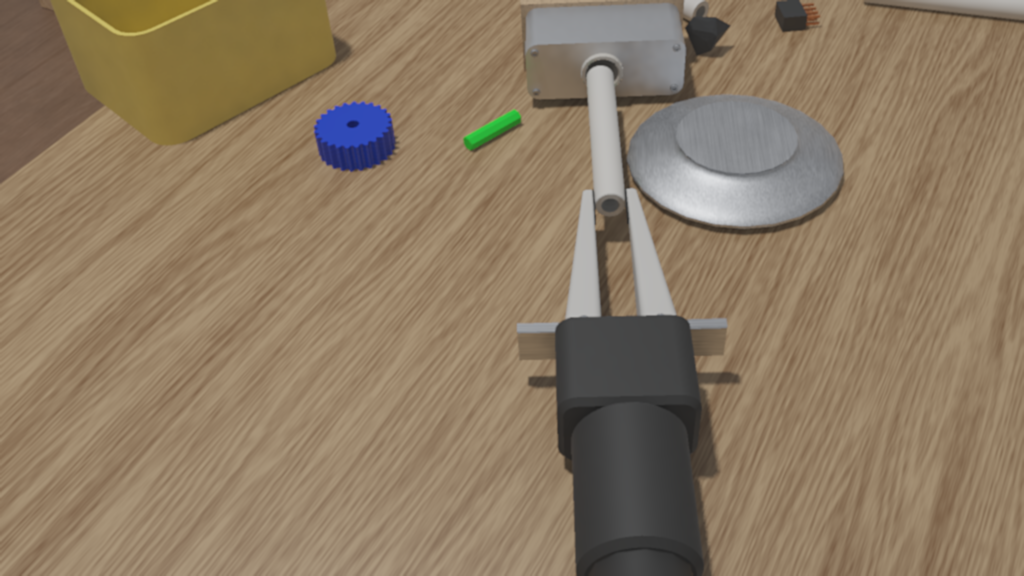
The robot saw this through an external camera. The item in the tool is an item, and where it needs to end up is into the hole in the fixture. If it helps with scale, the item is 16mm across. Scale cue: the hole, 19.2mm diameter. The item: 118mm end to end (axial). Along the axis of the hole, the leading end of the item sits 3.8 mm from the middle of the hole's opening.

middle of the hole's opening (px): [602, 73]
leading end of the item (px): [600, 77]
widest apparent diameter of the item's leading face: 27 px
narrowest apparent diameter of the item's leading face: 22 px
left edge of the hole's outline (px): [586, 75]
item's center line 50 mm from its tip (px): [604, 127]
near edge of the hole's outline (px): [601, 60]
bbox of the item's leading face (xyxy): [586, 66, 613, 88]
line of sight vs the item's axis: 33.8°
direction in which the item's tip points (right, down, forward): [0.01, -0.70, 0.71]
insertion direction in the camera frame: [0.01, -0.70, 0.71]
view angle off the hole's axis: 33.6°
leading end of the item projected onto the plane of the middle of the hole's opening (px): [599, 73]
